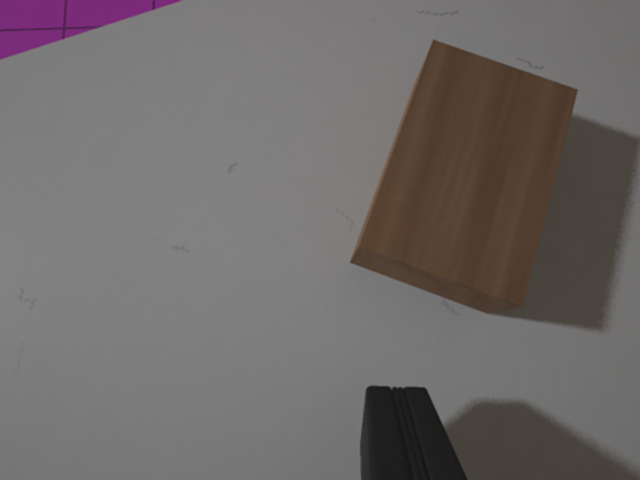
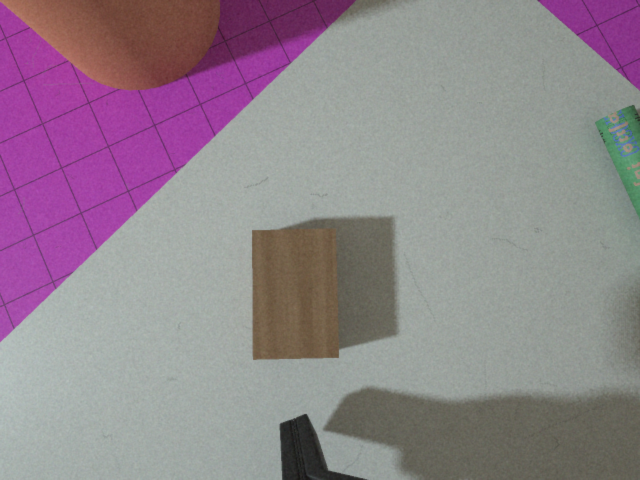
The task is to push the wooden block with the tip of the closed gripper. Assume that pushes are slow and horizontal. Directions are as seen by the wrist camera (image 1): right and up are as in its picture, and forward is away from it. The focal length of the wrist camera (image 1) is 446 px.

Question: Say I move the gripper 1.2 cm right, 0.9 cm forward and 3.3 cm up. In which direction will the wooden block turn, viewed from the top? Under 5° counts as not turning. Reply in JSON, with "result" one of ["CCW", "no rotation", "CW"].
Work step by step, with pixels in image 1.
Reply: The push goes from (392, 418) to (441, 256).
In image 1, it goes mostly up.
The center of mass is at (460, 178). Projected to the push's height, it's at (467, 171).
The push's line passes through the center of mass.
Pushing up, through the center of mass, slides it with almost no turn.
Answer: {"result": "no rotation"}

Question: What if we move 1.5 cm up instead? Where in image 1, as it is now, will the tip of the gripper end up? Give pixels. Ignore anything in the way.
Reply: (392, 345)

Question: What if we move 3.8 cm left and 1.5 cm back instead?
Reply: (187, 452)
